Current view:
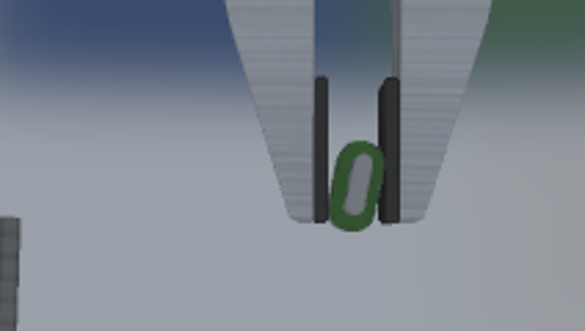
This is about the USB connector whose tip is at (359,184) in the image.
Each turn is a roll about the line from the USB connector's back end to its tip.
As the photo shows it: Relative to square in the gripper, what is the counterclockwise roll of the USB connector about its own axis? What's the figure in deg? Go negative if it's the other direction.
-11
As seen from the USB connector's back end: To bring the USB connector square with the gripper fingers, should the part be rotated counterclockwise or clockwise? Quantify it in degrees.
Clockwise, 11°
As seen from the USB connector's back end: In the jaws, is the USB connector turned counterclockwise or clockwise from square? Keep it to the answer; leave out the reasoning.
Counterclockwise
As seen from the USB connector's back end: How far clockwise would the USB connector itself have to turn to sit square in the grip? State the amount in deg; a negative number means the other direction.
11
